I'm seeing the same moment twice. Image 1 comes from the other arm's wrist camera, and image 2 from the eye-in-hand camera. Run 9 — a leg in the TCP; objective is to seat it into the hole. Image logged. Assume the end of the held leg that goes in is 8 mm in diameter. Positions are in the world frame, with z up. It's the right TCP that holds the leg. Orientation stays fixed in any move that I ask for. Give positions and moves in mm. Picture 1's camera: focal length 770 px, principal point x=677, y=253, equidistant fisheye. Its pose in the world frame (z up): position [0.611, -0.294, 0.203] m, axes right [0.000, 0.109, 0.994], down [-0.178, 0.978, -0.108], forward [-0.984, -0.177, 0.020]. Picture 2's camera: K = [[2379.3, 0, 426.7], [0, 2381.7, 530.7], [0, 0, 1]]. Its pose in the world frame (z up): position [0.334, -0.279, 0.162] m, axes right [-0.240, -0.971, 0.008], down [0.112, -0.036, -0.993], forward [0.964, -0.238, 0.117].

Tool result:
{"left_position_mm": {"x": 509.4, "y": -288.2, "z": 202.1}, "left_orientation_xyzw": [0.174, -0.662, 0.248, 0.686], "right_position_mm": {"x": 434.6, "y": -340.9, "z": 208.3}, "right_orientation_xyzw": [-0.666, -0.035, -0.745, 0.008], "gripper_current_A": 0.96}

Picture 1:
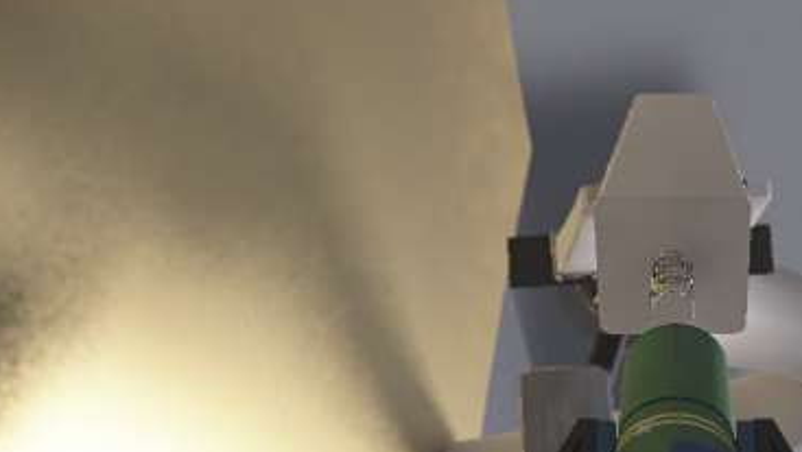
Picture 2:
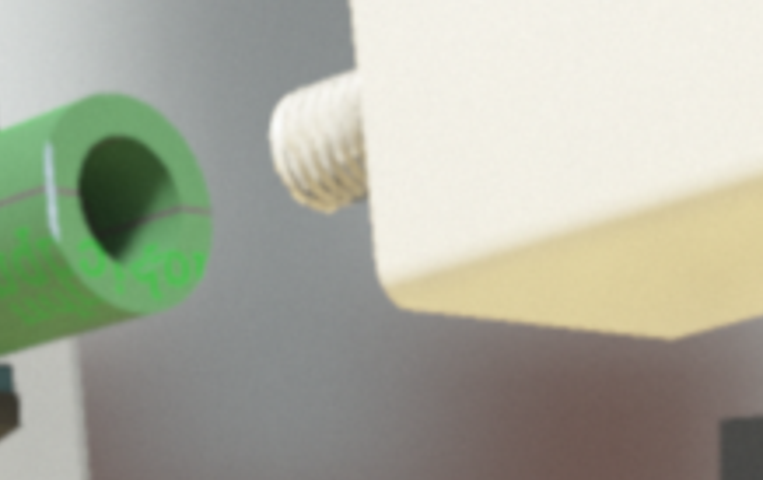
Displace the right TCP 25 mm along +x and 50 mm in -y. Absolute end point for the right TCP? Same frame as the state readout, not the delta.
{"x": 459.6, "y": -390.9, "z": 208.3}
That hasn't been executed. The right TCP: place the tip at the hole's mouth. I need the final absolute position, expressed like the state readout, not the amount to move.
{"x": 448.8, "y": -331.0, "z": 207.9}
